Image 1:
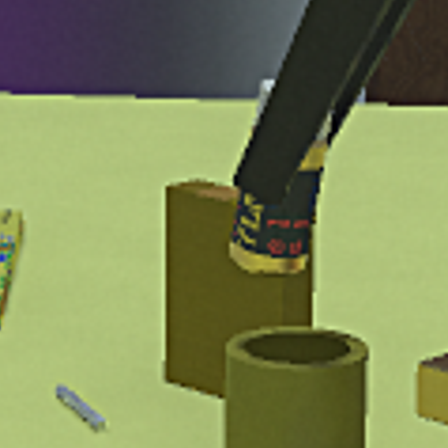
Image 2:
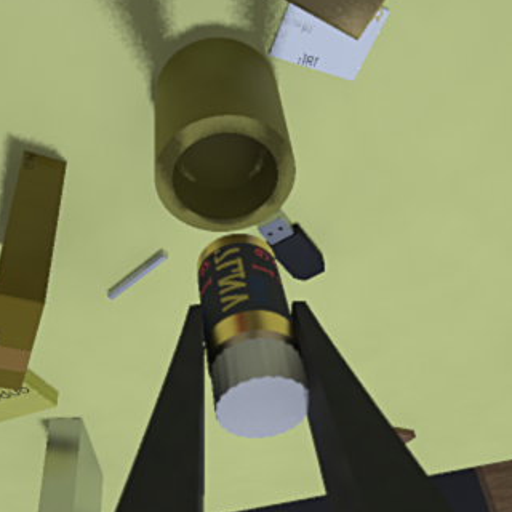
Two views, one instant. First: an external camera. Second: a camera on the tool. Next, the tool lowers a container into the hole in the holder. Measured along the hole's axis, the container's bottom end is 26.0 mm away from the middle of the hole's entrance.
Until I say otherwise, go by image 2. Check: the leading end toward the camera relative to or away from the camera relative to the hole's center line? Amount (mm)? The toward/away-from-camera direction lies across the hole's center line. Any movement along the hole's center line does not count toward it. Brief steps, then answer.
Image 2: leading end at [235, 262], hole at [225, 179]
Image 1: leading end at [266, 264], hole at [297, 347]
Let g be the gap along the axis, d the offset away from image 2's camera, and s the offset to the right in image 2
s ≈ 0.2 mm
In image 2 it looks 24.2 mm out along the axis: 0.62 g + 0.78 d = 24.2
In image 1 it looks 25.4 mm out along the axis: 0.95 g + 0.06 d - 0.29 s = 25.4
Solving: g = 26.2 mm, d = 10.2 mm
Final answer: Away, 10.2 mm
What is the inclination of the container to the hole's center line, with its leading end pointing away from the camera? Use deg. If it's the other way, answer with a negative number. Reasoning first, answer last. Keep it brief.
Leading end at [235, 262]
50 mm back along its center line: [259, 389]
If it were straight, that would be at [251, 410]
The difference has a component of 16.9 px toward the camera
At about 2.06 px/mm, that's 16.9 / 2.06 = 8.2 mm
Its back end leans asin(8.2 / 50) = 9° that way, so its leading end points away from the camera
Final answer: 9
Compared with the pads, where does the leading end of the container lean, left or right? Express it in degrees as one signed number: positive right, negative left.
-4
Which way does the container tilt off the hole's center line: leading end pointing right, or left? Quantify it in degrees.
Left, 3°
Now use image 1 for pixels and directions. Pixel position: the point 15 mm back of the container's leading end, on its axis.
[274, 218]
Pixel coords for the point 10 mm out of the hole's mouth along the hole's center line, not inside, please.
[298, 316]
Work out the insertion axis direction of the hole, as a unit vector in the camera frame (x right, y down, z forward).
[-0.07, 0.96, 0.26]
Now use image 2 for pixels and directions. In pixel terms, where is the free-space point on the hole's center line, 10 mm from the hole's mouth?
[227, 200]
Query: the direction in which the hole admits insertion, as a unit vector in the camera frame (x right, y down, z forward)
[-0.07, -0.80, 0.59]
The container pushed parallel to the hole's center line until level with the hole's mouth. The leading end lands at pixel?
[228, 205]
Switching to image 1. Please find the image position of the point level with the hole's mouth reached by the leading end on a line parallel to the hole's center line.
[264, 344]
